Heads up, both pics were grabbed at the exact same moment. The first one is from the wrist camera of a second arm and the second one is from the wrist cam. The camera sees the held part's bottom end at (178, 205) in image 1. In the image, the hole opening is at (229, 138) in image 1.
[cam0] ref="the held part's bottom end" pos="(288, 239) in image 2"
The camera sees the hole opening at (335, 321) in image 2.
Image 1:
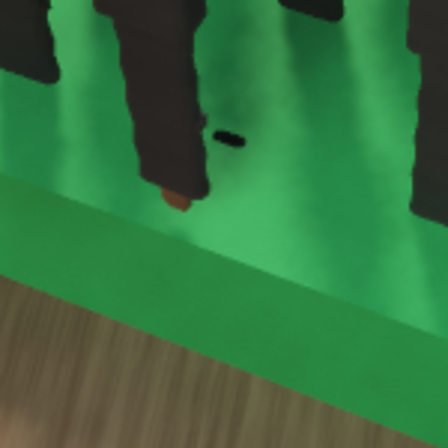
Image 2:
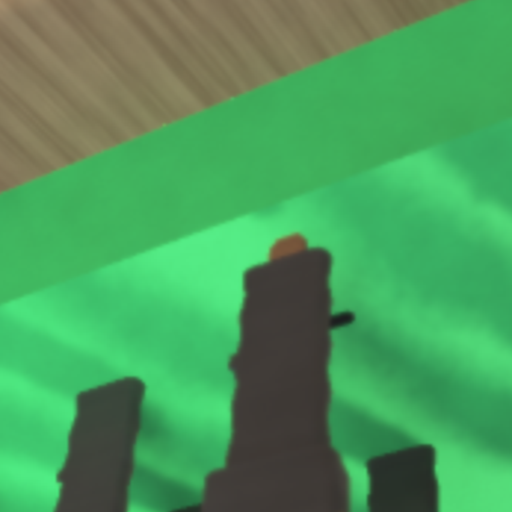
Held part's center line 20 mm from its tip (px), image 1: (160, 83)
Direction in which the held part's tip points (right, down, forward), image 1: [0.08, 0.44, 0.89]
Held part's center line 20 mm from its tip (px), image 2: (281, 385)
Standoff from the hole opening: 2.5 mm
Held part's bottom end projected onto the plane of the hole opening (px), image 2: (289, 224)
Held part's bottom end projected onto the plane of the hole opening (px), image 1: (180, 219)

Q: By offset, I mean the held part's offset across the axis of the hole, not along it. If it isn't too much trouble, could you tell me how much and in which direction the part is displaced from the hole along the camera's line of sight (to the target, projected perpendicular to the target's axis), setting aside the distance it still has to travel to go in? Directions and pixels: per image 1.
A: 10.6 mm toward the camera

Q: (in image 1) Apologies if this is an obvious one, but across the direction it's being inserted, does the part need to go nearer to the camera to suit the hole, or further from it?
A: further

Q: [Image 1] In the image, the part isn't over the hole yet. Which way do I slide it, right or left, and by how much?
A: Right, 6.5 mm

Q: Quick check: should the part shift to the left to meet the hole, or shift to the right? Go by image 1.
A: It should shift to the right.

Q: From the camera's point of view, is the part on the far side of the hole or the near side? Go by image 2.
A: The near side

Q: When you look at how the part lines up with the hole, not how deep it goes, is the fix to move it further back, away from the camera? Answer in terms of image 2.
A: Yes
